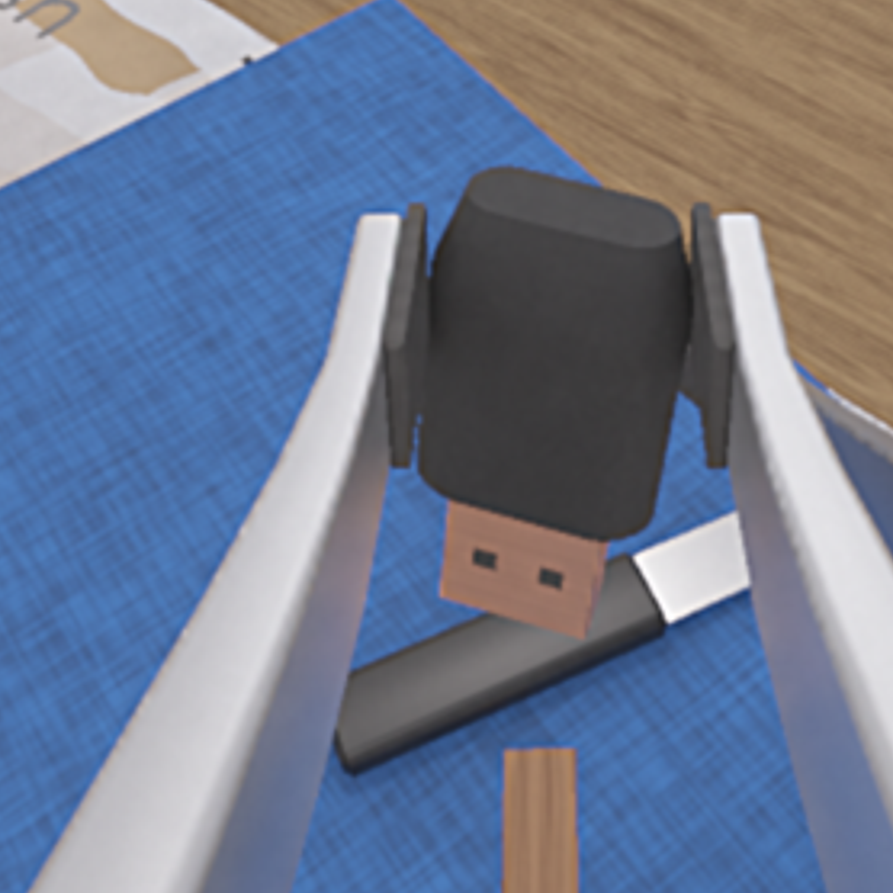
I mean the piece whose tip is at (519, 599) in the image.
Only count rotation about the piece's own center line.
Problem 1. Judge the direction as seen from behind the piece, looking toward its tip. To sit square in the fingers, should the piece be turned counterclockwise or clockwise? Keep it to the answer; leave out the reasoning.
counterclockwise

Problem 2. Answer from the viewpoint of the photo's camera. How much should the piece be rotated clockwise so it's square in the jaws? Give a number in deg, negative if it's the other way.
-16

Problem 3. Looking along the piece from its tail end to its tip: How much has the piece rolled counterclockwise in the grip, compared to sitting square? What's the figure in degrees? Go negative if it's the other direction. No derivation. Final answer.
-16

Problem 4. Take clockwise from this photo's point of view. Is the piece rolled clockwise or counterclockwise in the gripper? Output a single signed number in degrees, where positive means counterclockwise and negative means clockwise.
-16
